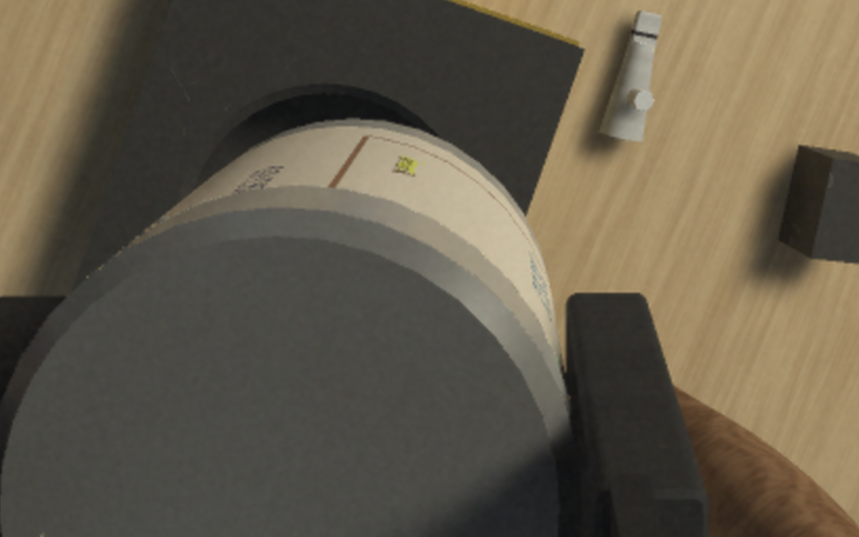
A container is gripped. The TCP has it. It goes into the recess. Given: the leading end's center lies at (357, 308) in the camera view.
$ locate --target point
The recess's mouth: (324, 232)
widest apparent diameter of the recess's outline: 279 px
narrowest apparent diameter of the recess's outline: 273 px
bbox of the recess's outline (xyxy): [185, 94, 463, 369]
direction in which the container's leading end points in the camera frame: [-0.01, -0.07, 1.00]
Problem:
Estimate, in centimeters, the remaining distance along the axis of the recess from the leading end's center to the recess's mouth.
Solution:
Can't tell exactly from nearly end-on: about 5.90 to 8.30 cm. A side view would help.
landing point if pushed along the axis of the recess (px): (386, 213)
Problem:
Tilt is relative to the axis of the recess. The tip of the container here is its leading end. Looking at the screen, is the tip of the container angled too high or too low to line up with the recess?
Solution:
Too high
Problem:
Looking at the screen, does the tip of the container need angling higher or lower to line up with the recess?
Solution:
Lower
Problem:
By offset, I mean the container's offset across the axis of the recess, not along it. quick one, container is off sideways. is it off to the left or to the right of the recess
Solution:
to the right
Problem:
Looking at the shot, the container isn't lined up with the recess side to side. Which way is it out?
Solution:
Right
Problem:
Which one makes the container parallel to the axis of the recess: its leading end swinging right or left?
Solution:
left
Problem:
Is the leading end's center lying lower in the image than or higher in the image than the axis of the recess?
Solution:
higher
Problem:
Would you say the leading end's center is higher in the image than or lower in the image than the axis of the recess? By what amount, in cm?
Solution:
0.36 cm higher
